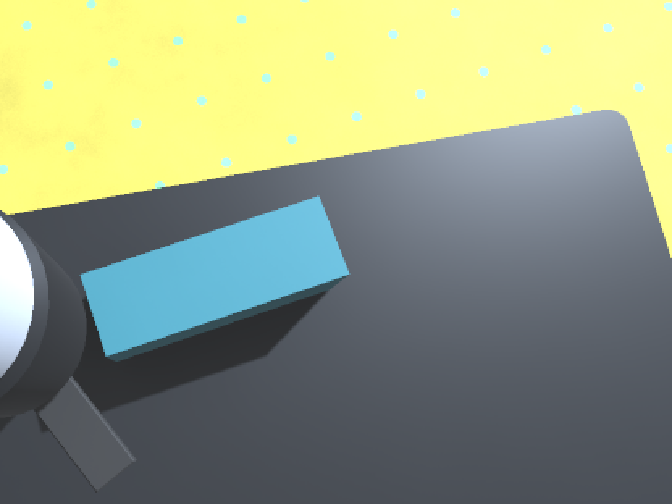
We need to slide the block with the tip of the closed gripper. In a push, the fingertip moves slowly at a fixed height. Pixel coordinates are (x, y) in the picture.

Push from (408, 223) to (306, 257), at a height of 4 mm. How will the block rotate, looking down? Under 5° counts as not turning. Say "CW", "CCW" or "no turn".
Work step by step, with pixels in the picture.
In the picture, it goes mostly left.
The center of mass is at (213, 282). Projected to the push's height, it's at (212, 288).
The push's line passes through the center of mass.
Pushing left, through the center of mass, slides it with almost no turn.
Answer: no turn
